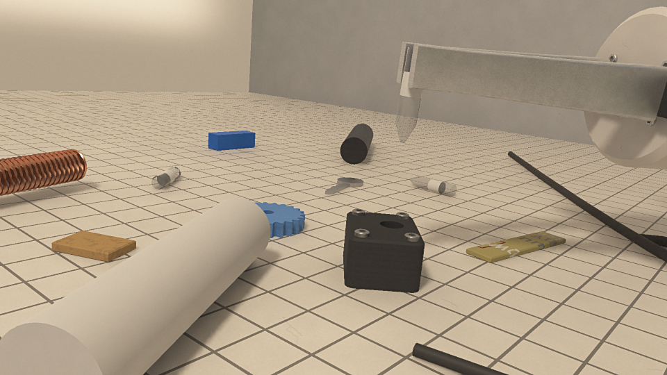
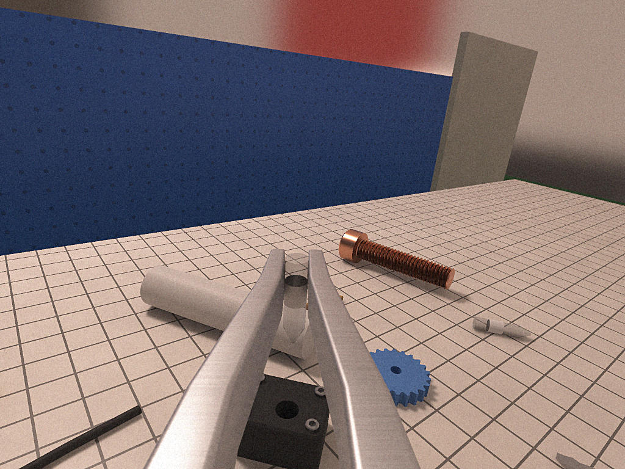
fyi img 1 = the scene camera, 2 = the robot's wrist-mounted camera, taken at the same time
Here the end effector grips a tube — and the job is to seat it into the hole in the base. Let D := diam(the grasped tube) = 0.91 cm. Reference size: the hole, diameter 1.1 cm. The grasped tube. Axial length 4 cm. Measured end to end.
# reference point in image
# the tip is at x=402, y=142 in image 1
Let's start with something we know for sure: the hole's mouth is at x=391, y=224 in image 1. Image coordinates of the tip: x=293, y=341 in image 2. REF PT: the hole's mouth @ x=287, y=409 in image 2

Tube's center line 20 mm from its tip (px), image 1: x=410, y=96
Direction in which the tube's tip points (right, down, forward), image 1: [-0.14, 0.96, 0.26]
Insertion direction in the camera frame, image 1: [-0.08, 0.97, 0.24]
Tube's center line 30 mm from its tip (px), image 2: x=296, y=280
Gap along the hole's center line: 37.8 mm
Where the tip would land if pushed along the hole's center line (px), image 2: x=287, y=410
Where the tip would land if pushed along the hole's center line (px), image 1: x=393, y=224
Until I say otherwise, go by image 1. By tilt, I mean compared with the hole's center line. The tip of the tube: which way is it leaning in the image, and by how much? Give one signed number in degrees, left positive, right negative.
3.5°
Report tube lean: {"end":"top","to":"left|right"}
{"end":"top","to":"right"}
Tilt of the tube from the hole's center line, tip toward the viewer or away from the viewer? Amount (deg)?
Away, 0.8°
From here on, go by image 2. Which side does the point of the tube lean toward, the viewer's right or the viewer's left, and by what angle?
The viewer's right, 1.9°
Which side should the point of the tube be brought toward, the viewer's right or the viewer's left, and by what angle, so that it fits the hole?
The viewer's left, 1.9°
